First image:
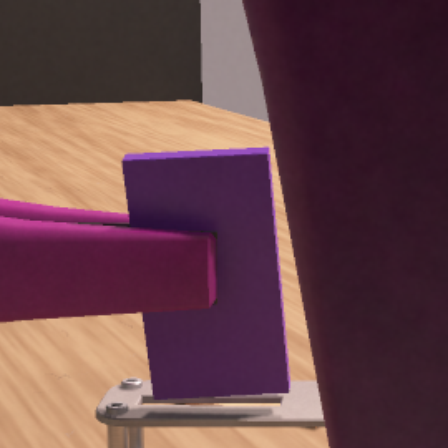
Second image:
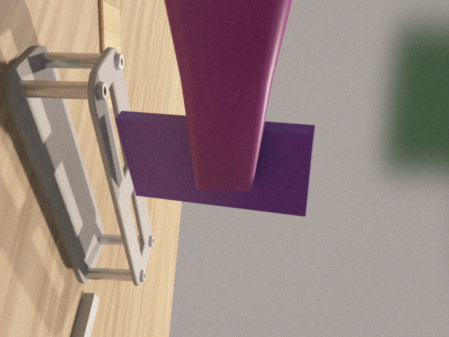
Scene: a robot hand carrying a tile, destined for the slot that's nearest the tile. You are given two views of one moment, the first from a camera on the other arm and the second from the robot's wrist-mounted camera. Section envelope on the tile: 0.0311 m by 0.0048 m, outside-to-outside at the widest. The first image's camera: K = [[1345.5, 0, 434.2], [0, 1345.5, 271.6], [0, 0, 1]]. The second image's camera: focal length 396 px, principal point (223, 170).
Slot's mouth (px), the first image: (210, 400)
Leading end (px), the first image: (222, 392)
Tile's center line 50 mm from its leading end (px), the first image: (199, 187)
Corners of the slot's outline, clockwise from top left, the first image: (141, 395), (281, 395), (279, 405), (136, 404)
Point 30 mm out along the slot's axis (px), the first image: (207, 276)
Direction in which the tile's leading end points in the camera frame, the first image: [0.04, 0.92, 0.39]
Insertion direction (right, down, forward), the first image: [-0.02, 0.98, 0.22]
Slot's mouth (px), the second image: (119, 132)
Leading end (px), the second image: (128, 155)
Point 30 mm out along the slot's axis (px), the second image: (209, 135)
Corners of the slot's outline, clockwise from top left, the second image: (113, 82), (129, 165), (124, 177), (106, 93)
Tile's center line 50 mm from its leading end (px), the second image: (283, 171)
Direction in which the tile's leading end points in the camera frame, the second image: [-0.97, -0.10, 0.21]
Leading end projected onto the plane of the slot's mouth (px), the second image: (115, 155)
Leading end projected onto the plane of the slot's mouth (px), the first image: (223, 409)
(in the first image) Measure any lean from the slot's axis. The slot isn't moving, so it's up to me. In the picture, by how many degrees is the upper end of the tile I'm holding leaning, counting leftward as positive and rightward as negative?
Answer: 5°
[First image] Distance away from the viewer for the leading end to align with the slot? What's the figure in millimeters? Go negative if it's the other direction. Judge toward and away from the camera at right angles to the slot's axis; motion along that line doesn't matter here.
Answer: 8
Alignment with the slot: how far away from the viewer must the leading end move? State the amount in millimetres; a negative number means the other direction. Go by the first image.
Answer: 8
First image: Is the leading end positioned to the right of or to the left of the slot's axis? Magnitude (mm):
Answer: Right, 3 mm
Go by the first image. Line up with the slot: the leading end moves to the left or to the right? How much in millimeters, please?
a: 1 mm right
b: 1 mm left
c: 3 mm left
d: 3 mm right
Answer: c
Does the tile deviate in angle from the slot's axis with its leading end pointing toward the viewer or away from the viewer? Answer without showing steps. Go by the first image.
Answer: Away
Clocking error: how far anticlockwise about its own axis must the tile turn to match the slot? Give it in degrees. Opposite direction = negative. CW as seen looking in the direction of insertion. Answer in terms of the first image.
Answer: 0
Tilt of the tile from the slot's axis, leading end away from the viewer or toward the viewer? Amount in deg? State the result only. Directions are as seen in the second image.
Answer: Away, 10°
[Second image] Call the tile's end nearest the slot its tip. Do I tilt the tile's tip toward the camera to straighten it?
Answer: Yes.
